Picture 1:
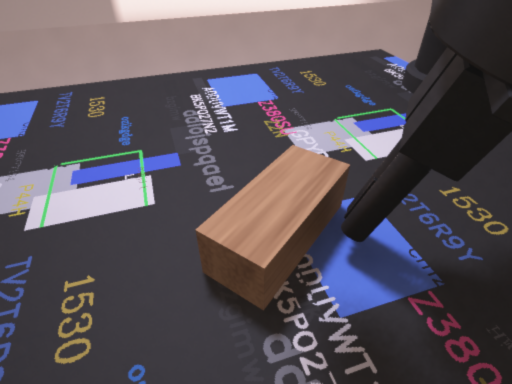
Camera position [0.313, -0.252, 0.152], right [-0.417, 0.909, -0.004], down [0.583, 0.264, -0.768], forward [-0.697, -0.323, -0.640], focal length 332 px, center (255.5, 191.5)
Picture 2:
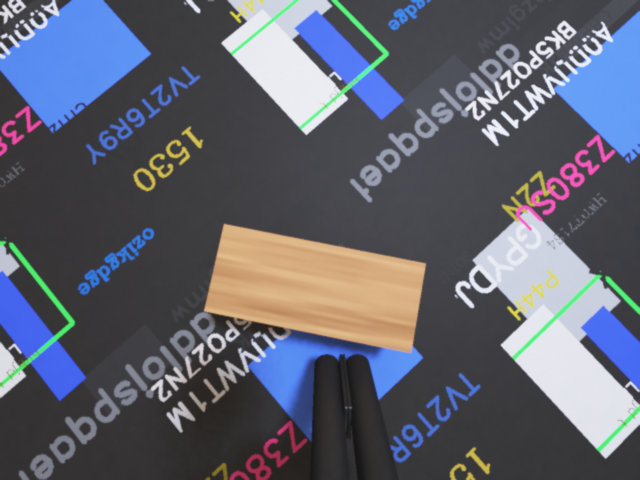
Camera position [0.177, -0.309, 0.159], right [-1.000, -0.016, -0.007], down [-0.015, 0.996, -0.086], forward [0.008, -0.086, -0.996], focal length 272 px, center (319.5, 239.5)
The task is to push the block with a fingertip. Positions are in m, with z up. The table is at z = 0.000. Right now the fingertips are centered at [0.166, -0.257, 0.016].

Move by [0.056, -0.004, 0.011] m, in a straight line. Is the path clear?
Yes
